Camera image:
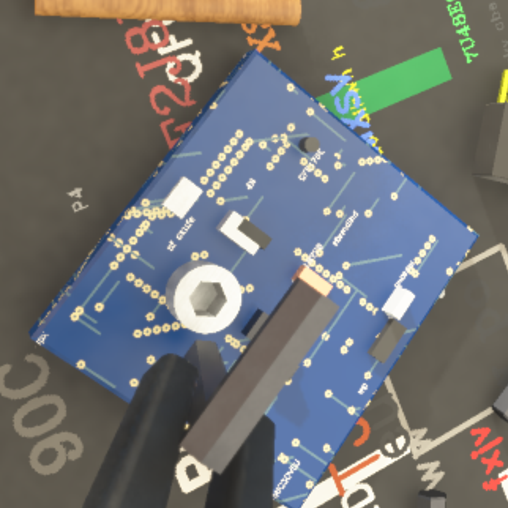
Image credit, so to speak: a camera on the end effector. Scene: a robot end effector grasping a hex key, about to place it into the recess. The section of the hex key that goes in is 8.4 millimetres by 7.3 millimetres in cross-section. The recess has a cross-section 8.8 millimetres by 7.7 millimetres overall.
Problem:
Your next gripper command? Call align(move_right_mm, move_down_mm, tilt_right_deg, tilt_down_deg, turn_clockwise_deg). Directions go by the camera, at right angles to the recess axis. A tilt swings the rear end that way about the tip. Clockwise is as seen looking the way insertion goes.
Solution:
align(1.5, -12.2, 11, 3, 0)
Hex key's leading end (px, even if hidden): [203, 357]
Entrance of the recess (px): [208, 299]
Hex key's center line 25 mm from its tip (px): [207, 376]
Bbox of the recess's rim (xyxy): [189, 281, 226, 317]
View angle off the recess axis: 15 degrees
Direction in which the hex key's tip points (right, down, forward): [-0.21, 0.08, 0.97]

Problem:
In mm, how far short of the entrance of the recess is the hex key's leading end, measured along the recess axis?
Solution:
Unclear from nearly end-on: roughly 0 to 19 mm. A side view would help.
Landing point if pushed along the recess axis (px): [201, 355]
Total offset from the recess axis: 12.3 mm
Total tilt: 11 degrees
